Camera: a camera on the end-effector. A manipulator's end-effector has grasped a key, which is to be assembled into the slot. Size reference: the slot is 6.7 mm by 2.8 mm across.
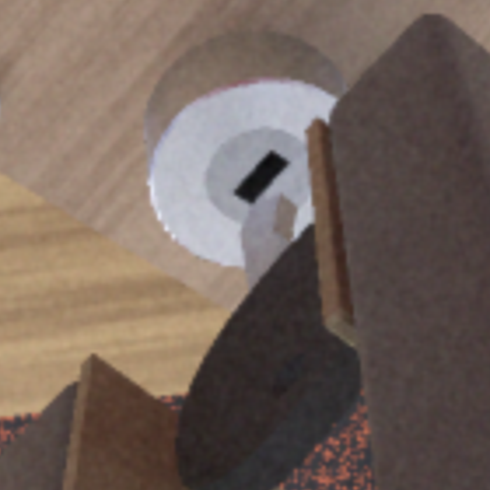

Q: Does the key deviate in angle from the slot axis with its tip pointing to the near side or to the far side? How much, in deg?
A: Far side, 14°
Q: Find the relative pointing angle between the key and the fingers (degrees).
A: 9°
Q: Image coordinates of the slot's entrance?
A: (261, 177)
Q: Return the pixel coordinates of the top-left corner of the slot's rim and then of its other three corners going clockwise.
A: (270, 148), (290, 161), (251, 205), (231, 192)
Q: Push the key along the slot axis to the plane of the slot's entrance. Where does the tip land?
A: (255, 158)
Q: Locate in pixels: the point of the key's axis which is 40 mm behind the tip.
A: (303, 380)
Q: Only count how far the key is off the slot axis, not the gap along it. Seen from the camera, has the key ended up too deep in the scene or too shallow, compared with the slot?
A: Too shallow
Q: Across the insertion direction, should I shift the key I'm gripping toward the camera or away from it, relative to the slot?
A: I should shift it away from the camera.
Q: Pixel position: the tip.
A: (266, 206)
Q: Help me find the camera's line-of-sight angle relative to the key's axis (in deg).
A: 20°
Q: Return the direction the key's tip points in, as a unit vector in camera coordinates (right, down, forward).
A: [-0.09, -0.14, 0.99]
